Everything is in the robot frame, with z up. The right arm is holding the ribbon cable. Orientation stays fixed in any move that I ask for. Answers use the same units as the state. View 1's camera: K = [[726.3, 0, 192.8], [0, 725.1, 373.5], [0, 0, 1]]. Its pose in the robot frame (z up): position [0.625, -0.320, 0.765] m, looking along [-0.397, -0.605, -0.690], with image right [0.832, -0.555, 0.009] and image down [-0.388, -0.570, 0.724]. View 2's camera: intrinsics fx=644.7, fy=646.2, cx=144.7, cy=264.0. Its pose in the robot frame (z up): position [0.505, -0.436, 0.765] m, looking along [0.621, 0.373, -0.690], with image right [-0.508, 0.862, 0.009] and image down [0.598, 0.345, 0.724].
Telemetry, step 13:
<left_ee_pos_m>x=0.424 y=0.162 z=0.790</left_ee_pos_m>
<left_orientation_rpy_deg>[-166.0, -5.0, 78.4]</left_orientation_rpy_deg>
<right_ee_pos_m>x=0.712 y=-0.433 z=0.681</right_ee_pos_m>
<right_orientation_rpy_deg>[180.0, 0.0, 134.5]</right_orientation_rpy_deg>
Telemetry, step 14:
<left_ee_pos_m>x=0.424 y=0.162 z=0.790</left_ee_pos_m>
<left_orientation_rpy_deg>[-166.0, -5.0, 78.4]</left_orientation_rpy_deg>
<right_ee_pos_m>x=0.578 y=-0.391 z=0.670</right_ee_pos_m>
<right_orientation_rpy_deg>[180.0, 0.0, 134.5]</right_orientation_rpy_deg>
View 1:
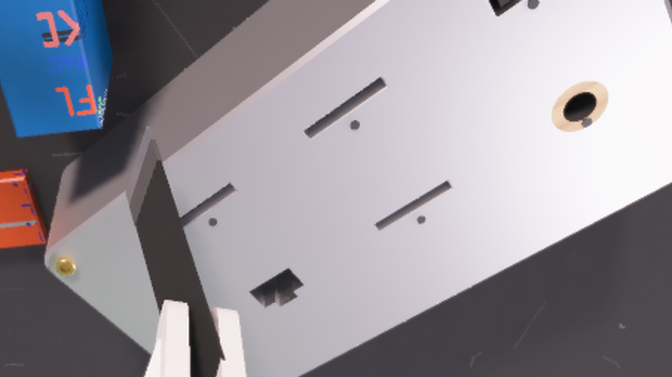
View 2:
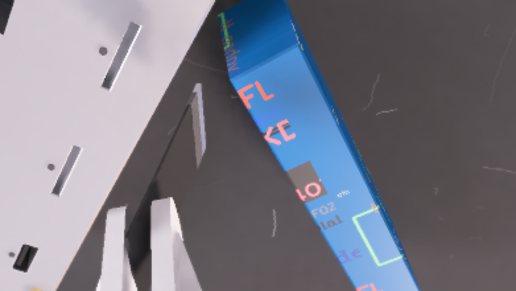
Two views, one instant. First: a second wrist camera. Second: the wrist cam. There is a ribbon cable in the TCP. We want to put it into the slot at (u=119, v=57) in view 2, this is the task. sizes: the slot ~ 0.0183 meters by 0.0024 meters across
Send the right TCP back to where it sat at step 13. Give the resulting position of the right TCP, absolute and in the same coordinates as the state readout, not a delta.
x=0.712 y=-0.433 z=0.681
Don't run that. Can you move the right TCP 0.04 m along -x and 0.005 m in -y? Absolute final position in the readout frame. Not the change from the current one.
x=0.538 y=-0.396 z=0.670
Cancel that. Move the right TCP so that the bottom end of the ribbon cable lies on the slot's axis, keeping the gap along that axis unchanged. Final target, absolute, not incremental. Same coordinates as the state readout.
x=0.579 y=-0.413 z=0.670
